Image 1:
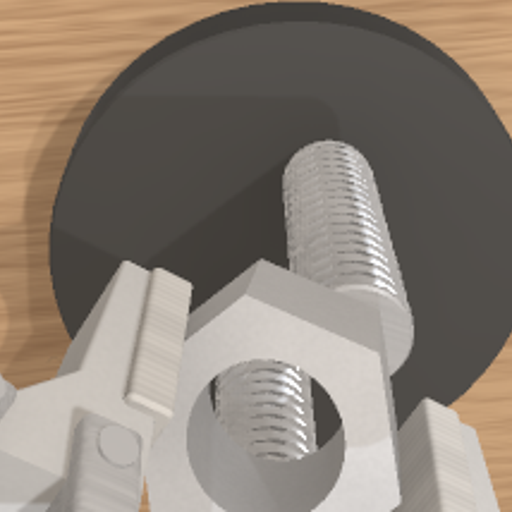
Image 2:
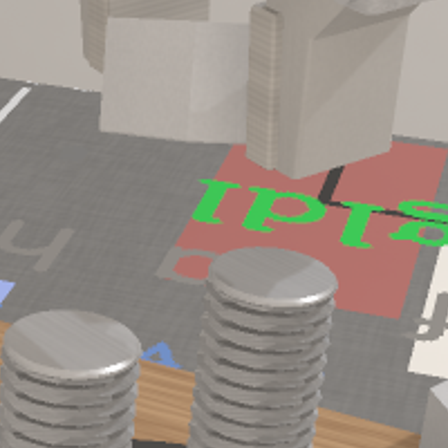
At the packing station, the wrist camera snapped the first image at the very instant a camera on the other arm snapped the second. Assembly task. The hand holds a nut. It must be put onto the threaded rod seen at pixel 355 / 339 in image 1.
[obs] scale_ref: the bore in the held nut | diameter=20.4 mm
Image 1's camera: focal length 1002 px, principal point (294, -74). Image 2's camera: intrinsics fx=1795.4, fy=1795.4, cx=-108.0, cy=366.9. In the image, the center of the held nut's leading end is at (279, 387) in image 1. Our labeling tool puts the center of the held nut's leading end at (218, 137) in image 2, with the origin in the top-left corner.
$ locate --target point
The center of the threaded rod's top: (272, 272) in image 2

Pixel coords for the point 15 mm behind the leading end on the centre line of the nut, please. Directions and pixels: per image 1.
(267, 434)
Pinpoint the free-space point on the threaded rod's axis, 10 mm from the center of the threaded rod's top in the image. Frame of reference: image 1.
(362, 379)
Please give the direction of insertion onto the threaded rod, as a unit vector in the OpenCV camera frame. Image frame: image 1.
[-0.05, -0.22, 0.97]
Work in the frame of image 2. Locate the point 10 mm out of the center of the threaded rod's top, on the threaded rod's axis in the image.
(280, 211)
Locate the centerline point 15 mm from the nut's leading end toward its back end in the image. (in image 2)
(227, 37)
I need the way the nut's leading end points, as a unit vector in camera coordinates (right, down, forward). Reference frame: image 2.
[-0.05, 0.98, 0.19]
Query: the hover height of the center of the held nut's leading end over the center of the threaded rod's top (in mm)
17 mm
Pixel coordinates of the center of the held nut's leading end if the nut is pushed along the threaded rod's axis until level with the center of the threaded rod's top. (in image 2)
(206, 240)
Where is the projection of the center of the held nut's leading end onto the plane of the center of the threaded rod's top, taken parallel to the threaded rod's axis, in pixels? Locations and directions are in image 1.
(275, 315)
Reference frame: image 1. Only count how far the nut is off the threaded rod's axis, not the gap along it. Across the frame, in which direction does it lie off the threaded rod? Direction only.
left
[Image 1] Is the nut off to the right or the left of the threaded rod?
It's off to the left.
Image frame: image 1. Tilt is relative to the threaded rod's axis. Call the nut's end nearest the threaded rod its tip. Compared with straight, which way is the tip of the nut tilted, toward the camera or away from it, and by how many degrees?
Away from the camera, 17°
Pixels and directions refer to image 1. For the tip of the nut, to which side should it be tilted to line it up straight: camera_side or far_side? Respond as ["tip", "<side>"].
["tip", "camera_side"]
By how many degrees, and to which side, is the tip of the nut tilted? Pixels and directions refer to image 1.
6° to the right
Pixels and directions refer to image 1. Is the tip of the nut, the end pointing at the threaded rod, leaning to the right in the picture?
Yes
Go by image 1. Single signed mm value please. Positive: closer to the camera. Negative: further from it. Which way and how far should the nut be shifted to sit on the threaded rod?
-6
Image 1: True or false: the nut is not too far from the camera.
True
